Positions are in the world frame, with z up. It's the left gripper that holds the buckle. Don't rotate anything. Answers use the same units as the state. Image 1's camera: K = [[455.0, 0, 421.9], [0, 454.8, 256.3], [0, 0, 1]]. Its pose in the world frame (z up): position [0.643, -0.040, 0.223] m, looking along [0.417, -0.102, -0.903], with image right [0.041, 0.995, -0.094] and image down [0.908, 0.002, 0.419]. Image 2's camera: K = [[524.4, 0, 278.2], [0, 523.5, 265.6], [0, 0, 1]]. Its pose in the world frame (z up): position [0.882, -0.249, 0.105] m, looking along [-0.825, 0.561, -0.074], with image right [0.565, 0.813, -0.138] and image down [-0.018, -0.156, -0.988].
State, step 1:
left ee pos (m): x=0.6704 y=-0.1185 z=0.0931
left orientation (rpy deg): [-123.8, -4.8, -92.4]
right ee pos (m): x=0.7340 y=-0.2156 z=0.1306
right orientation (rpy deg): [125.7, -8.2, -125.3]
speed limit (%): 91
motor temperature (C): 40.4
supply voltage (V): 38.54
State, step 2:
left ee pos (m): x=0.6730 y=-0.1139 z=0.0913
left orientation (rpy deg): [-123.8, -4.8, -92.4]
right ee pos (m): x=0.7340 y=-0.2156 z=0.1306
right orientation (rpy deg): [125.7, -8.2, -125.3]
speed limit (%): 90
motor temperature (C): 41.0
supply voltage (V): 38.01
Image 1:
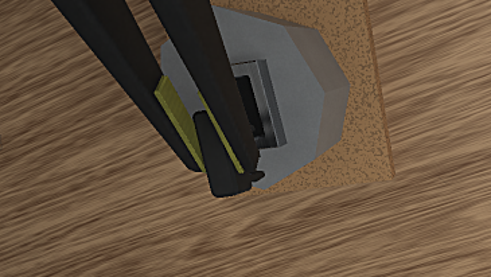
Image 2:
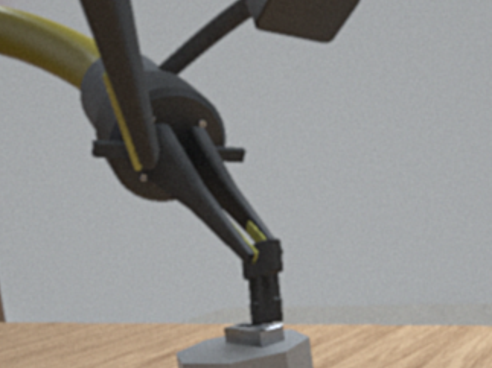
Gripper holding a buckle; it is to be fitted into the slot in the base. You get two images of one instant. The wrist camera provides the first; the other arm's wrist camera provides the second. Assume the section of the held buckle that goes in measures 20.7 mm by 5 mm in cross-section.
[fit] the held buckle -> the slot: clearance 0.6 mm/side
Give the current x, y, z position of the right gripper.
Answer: x=0.7340 y=-0.2156 z=0.1306
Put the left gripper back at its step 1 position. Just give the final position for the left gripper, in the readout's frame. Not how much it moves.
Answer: x=0.6704 y=-0.1185 z=0.0931
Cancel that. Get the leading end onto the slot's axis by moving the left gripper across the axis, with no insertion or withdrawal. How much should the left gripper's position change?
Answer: x=-0.0154 y=0.0009 z=0.0000
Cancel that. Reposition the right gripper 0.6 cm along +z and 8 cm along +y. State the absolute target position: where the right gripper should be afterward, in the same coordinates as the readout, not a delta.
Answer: x=0.7340 y=-0.1356 z=0.1366
